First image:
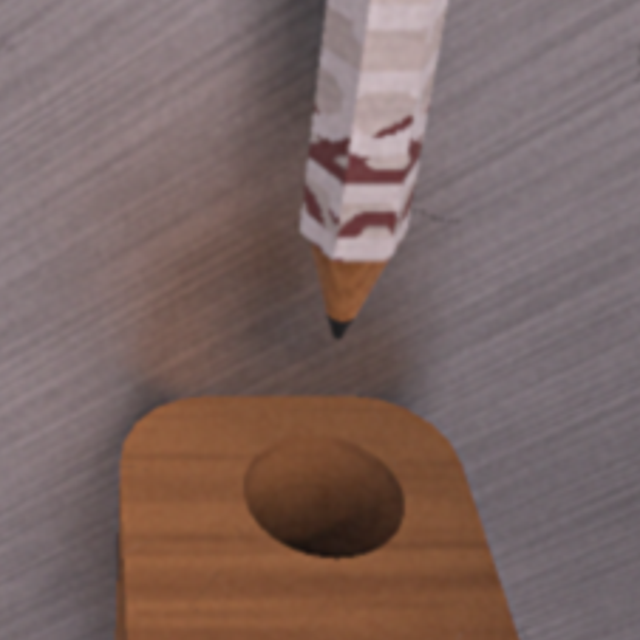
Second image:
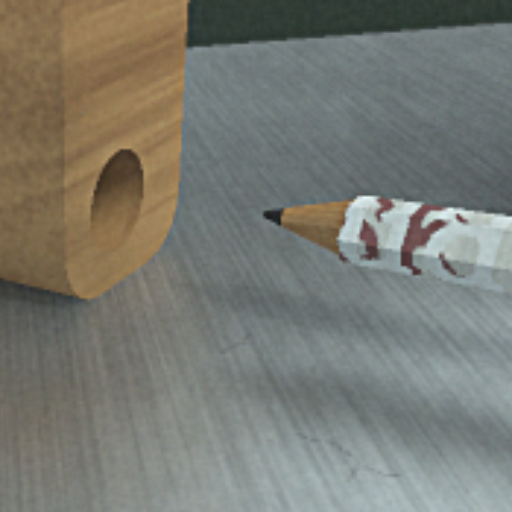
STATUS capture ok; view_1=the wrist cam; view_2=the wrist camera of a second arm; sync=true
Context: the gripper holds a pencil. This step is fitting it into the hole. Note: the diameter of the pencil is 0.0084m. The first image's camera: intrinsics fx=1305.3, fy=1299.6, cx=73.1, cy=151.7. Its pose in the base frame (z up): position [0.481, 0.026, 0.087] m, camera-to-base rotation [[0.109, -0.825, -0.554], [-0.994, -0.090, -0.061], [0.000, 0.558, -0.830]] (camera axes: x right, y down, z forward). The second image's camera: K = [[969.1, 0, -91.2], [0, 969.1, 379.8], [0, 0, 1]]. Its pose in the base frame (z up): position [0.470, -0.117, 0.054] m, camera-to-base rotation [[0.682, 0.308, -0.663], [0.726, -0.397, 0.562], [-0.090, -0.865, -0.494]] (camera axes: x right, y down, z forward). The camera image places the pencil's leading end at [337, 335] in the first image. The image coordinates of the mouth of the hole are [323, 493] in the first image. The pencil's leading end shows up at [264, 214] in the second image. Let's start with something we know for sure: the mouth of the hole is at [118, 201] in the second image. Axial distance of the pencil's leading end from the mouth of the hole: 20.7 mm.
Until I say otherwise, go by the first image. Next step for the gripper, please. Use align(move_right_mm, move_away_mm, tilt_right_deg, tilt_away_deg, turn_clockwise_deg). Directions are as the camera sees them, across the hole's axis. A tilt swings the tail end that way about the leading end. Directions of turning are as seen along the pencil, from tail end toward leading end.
align(0.9, 1.5, 0, 0, 0)
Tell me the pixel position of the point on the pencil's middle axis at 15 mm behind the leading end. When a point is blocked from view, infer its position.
[359, 189]
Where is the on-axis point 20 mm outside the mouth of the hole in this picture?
[348, 332]
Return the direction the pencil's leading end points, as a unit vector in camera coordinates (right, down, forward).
[0.00, 0.83, 0.56]
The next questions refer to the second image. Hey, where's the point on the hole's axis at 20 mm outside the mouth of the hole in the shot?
[254, 225]
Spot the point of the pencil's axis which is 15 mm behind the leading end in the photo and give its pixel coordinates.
[385, 234]
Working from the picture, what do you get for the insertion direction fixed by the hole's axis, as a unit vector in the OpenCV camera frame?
[-0.76, -0.26, 0.60]
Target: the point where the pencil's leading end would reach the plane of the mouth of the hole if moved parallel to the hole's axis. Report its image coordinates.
[122, 190]
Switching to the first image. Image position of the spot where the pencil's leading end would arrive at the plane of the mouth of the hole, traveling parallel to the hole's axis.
[311, 504]
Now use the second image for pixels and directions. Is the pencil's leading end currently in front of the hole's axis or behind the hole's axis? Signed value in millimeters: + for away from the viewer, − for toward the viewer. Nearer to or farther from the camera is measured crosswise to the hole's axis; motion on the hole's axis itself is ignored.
0.7
